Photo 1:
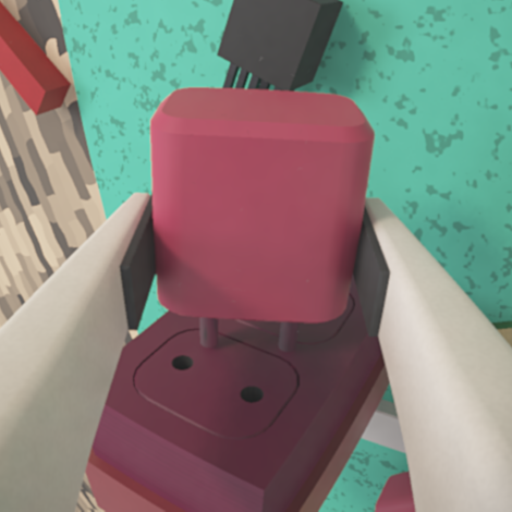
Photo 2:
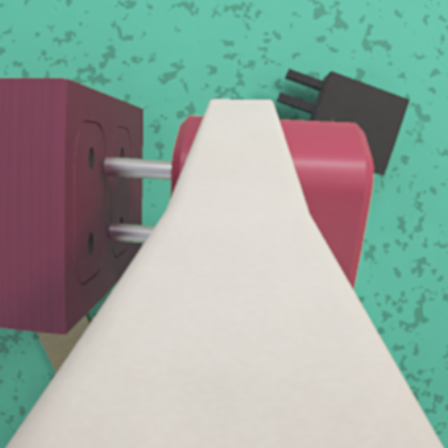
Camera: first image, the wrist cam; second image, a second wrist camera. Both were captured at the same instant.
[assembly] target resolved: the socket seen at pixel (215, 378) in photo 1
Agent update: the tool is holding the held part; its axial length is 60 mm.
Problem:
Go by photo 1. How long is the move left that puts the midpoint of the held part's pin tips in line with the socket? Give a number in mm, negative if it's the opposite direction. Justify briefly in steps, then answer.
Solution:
Leading end at (248, 345), socket at (215, 378)
Gap along the axis ≈ 0.6 mm
Pushed straight in, it lands at (248, 347)
Its miss has a component of 32.1 px right
Scale that way ≈ 4.25 px/mm
Offset = 32.1 / 4.25 = 7.6 mm
=> 7.6
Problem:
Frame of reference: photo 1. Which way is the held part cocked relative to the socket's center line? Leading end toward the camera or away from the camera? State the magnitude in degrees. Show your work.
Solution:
If it were straight, the held part would be seen about 48° from end-on
It's seen about 47° from end-on
Its back end leans 48 - 47 = 1° toward the camera, so its leading end points away from the camera
=> 1° away
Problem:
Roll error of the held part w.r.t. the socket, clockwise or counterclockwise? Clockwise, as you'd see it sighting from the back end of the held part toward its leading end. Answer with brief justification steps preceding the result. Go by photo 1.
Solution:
Across its leading end, its midline runs from (200, 342) to (295, 347)
Matched to the socket, that would run from (208, 327) to (290, 363)
So it's rolled about 29° counterclockwise
=> counterclockwise
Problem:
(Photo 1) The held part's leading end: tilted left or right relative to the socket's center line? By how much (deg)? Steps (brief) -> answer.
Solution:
Leading end at (248, 345)
50 mm back along its center line: (260, 153)
If it were straight, that would be at (251, 151)
The difference has a component of 9.0 px right
At about 5.11 px/mm, that's 9.0 / 5.11 = 1.8 mm
Its back end leans asin(1.8 / 50) = 2° that way, so its leading end points left
=> 2° left
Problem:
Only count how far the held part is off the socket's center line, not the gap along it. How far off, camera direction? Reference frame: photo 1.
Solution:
10.8 mm too far from the camera.
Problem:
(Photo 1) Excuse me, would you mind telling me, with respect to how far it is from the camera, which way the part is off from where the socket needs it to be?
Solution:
Too far from the camera
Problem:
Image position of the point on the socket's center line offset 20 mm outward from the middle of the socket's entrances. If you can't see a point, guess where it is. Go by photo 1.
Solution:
(214, 310)
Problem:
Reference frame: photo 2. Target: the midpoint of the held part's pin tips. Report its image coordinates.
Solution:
(106, 199)
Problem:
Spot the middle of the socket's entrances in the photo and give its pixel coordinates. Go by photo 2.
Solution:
(90, 201)
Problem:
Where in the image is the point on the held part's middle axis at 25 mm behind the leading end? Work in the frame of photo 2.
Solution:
(210, 207)
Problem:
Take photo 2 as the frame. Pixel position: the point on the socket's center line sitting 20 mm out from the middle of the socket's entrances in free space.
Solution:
(181, 204)
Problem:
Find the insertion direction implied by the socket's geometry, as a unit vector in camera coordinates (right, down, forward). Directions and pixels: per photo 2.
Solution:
[-1.00, -0.01, 0.04]
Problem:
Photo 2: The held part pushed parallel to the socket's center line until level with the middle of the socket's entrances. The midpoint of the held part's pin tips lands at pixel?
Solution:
(104, 199)
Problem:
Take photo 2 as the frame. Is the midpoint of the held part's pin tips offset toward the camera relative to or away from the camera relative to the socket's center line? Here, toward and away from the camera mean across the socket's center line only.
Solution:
away
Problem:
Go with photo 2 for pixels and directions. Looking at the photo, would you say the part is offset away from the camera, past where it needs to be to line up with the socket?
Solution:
Yes
